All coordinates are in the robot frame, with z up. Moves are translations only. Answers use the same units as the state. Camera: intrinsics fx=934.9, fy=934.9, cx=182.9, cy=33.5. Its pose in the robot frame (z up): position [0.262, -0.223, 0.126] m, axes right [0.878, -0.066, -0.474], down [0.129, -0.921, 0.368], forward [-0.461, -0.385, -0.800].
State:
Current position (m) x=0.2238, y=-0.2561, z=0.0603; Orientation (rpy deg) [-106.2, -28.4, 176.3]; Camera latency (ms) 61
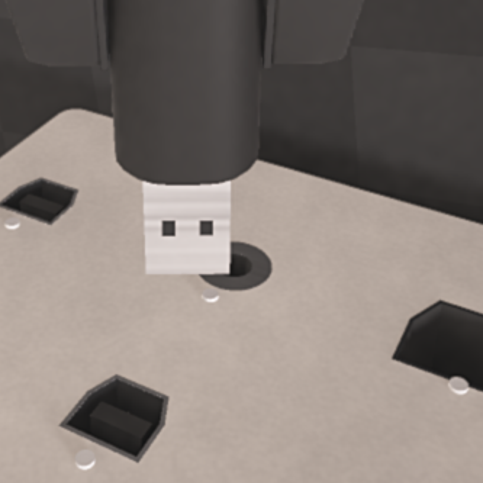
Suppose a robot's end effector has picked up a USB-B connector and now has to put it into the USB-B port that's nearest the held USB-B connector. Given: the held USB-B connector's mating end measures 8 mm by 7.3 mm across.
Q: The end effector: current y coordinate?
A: -0.2561 m

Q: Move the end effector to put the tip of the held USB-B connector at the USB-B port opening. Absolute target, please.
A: x=0.2171, y=-0.2754, z=0.0655

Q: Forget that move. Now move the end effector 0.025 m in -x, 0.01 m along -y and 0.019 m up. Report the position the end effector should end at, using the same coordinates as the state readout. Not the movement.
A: x=0.1988, y=-0.2661, z=0.0793
